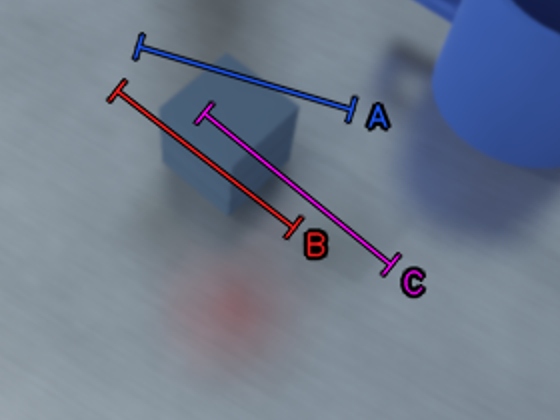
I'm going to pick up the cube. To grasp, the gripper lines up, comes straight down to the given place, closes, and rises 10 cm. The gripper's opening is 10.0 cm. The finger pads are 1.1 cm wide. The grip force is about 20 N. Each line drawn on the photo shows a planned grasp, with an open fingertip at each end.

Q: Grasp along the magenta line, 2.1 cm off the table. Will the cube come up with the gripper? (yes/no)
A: no
